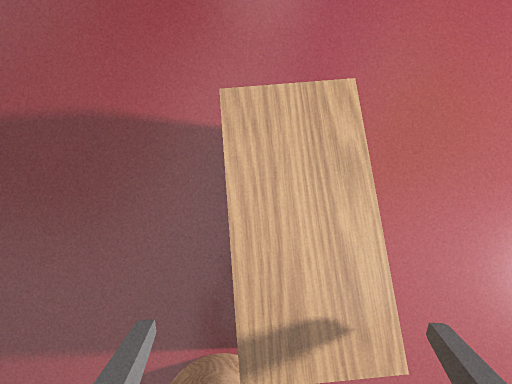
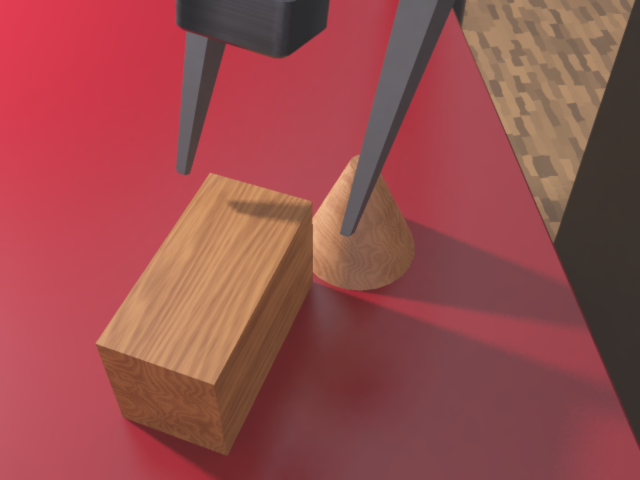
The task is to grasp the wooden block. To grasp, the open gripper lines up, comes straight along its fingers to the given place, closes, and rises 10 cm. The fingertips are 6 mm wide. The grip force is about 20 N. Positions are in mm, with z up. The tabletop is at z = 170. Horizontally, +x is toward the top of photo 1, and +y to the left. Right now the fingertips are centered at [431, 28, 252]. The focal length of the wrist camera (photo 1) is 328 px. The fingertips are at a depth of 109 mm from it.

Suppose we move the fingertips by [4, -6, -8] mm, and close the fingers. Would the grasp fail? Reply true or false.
true
